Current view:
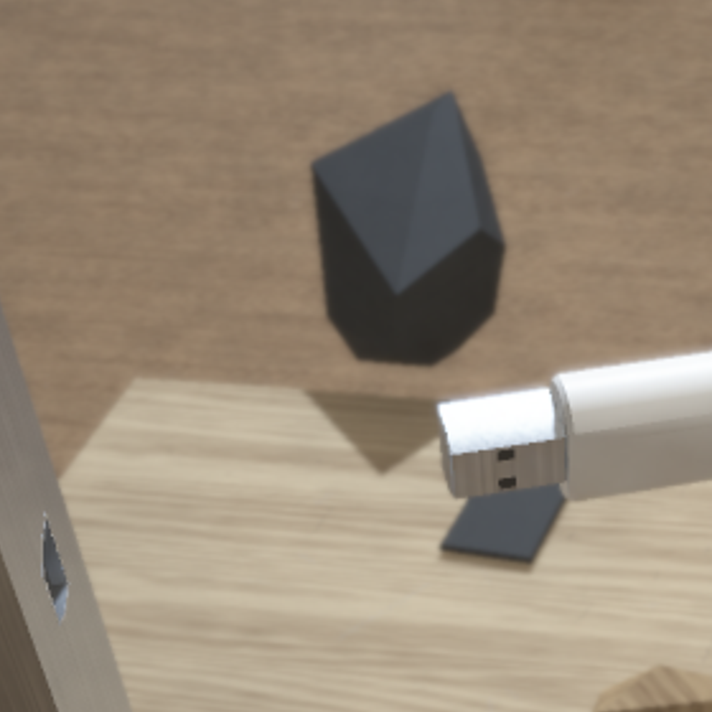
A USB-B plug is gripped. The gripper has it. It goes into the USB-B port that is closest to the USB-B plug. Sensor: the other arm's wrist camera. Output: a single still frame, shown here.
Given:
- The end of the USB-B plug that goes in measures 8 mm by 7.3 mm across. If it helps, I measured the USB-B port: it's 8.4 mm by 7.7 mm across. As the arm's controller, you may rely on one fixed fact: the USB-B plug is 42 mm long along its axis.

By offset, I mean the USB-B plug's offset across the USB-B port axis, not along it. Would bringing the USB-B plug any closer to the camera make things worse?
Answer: No
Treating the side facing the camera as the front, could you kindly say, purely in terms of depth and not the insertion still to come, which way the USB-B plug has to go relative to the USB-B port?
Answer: Toward the front
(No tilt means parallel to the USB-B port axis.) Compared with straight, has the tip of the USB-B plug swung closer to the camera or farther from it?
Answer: closer
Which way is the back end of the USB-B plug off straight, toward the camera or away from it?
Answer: Away from the camera, by 5.6°.
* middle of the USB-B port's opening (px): (54, 574)
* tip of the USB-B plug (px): (445, 457)
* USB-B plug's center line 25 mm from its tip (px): (679, 421)
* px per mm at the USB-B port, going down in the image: 10.2
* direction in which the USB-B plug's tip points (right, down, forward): [-0.96, 0.16, -0.22]
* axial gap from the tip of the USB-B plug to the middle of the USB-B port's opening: 3.95 cm
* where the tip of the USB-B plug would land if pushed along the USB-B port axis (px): (52, 517)
